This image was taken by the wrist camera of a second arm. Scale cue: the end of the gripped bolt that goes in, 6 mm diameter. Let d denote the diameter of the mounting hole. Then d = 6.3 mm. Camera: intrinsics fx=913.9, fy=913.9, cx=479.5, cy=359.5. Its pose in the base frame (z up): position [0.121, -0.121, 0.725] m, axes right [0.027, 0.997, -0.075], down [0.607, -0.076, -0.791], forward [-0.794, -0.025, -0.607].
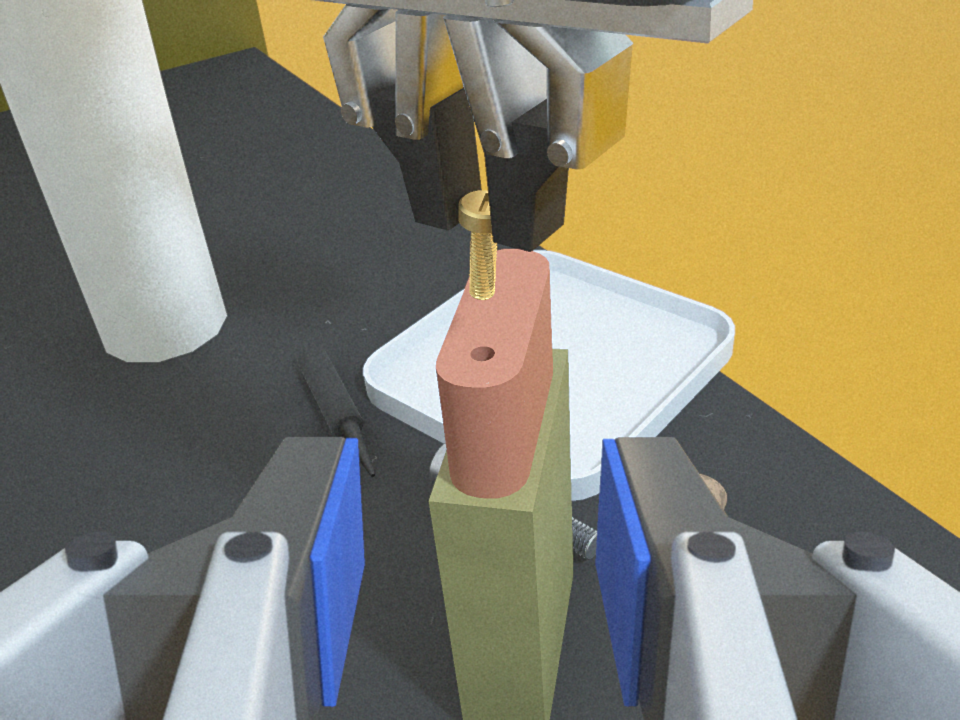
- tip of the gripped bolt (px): (481, 292)
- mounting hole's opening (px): (482, 353)
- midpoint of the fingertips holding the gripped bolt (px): (488, 222)
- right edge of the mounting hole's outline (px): (494, 352)
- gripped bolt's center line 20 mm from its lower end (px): (484, 218)
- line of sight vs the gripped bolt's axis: 53 degrees
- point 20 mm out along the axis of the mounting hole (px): (476, 288)
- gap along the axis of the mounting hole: 24.5 mm
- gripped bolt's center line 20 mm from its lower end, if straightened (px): (475, 216)
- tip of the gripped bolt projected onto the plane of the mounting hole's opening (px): (489, 375)

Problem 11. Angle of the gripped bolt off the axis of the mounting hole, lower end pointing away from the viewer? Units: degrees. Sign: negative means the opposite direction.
4

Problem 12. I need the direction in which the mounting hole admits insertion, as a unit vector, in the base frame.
[0.00, 0.00, -1.00]

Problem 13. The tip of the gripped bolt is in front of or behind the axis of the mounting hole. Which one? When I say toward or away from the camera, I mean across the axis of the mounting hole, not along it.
in front

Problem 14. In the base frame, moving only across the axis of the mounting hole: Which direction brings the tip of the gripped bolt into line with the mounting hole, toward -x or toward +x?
-x

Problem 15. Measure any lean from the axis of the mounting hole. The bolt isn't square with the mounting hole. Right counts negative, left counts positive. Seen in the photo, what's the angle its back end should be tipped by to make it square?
6°

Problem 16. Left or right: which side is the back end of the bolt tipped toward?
Right

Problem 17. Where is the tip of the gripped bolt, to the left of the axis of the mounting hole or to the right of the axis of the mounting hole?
right

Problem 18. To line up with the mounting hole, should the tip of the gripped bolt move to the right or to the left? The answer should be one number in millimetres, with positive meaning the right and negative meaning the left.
-1.2
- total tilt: 7 degrees
